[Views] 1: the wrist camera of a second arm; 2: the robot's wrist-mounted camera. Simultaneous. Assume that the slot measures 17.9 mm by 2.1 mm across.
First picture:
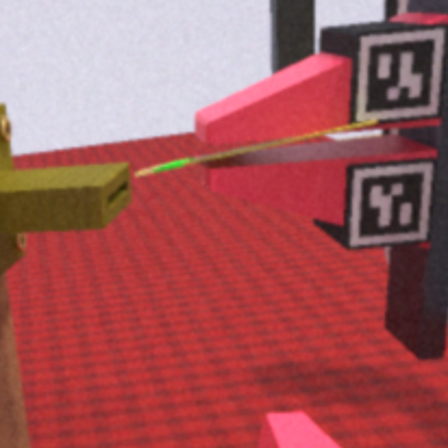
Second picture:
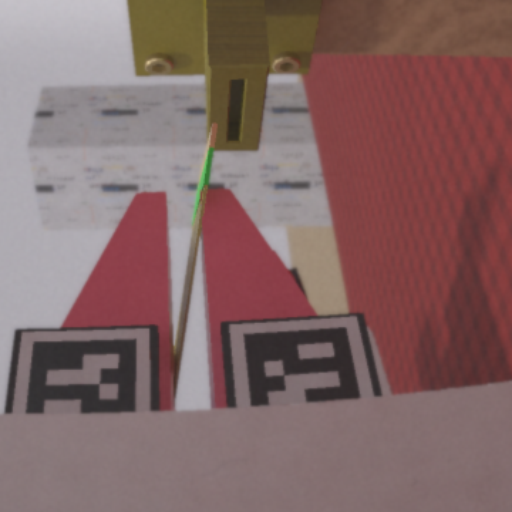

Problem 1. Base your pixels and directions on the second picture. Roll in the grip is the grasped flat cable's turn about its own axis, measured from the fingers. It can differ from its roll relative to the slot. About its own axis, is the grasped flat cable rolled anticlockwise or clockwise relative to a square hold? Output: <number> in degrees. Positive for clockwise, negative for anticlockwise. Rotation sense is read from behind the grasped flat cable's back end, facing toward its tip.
+6

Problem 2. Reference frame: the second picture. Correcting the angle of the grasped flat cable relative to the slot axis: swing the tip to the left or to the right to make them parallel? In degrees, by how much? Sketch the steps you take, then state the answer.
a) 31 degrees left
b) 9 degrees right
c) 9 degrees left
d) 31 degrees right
Tip at (208, 148)
30 mm back along its center line: (180, 336)
If it were straight, that would be at (212, 334)
The difference has a component of 33.2 px to the left
At about 7.16 px/mm, that's 33.2 / 7.16 = 4.6 mm
Its back end leans asin(4.6 / 30) = 9° that way, so its tip points to the right
Answer: c

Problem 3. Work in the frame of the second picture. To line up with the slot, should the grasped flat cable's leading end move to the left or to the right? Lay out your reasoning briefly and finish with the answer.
Tip at (208, 148), slot at (235, 113)
Gap along the axis ≈ 6.5 mm
Pushed straight in, it lands at (207, 113)
Its miss has a component of 28.4 px to the left
Scale that way ≈ 6.25 px/mm
Offset = 28.4 / 6.25 = 4.5 mm
Answer: right

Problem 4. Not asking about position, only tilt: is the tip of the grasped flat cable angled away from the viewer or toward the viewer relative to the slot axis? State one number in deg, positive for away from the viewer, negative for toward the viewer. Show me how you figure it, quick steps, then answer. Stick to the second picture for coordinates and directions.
If it were straight, the grasped flat cable would be seen about 59° from end-on
It's seen about 63° from end-on
Its back end leans 63 - 59 = 4° away from the viewer, so its tip points toward the viewer
Answer: -4

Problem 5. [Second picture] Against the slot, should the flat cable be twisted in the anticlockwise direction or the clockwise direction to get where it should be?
anticlockwise

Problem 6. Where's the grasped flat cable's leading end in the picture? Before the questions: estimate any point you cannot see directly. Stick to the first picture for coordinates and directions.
(146, 171)

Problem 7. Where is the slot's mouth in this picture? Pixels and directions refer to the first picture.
(118, 194)

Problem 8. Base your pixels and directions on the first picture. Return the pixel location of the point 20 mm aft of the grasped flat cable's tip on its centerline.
(240, 150)

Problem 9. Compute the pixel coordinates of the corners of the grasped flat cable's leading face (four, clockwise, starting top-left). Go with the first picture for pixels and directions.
(134, 172), (157, 165), (157, 169), (135, 176)

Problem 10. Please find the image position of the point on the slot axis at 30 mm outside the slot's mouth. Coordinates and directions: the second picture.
(244, 290)

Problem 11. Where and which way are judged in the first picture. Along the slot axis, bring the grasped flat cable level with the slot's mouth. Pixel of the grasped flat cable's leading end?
(116, 173)

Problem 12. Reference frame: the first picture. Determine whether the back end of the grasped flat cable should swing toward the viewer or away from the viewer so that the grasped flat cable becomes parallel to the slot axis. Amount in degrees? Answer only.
away, 5 degrees

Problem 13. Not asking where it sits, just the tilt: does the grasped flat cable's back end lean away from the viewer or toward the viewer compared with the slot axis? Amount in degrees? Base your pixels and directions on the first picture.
toward, 5 degrees
